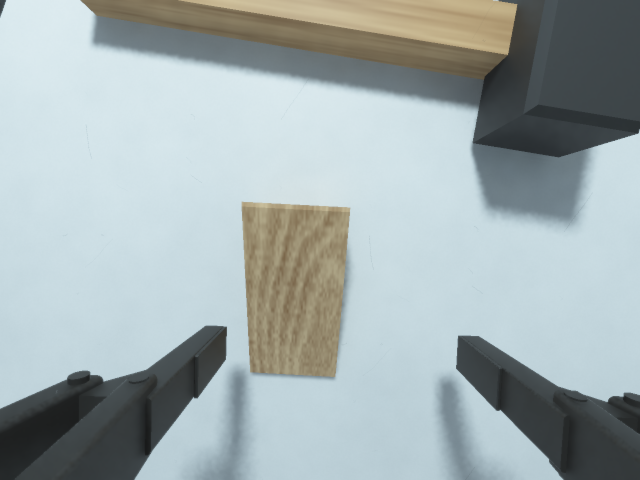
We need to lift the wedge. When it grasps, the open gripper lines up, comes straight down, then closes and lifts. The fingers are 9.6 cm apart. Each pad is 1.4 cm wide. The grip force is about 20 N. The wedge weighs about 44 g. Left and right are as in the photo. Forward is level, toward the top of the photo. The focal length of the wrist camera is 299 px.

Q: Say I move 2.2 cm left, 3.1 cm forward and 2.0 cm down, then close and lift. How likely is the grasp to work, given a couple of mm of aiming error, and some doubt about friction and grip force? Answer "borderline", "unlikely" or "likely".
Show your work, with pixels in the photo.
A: Open fingertips: (194, 264) and (393, 271)
Their height above the table: 1.5 cm
Way in: clear.
The fingers overlap it by 1.2 cm from their tips.
Width at the pads: 4.4 cm
Once gripped, the pads press on it head-on.
Weight: about 44 g
Center of mass: (296, 272), 0.3 cm horizontally from the middle of where it's gripped
The pads can hold that.
Answer: likely

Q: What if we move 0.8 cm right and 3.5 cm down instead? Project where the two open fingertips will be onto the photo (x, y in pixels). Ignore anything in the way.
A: (261, 317) and (441, 324)

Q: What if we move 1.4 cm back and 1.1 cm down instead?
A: (234, 362) and (445, 371)

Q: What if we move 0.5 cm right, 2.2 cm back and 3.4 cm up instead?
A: (208, 453) and (519, 466)
